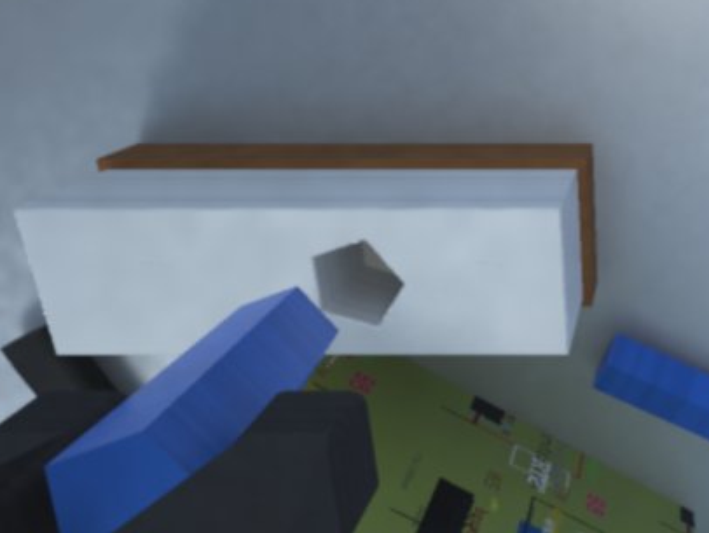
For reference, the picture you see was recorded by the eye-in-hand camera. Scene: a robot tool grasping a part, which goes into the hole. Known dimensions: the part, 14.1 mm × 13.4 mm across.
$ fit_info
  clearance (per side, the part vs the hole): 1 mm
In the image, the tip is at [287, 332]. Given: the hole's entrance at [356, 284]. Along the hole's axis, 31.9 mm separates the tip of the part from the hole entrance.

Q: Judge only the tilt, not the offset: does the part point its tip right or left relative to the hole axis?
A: left
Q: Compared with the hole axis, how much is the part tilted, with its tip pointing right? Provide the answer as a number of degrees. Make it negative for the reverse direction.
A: -9
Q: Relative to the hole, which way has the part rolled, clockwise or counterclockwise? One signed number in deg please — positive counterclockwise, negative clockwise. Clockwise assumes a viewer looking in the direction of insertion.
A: 0
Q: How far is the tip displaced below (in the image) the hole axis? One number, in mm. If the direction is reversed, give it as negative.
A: -3
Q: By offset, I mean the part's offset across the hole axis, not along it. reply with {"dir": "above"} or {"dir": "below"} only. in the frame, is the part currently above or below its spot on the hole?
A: {"dir": "above"}
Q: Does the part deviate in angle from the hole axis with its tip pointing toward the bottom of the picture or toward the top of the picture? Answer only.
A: down
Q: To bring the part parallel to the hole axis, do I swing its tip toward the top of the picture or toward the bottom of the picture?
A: up
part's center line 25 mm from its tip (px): [242, 382]
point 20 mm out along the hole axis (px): [319, 324]
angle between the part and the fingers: 11°
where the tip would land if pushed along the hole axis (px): [352, 266]
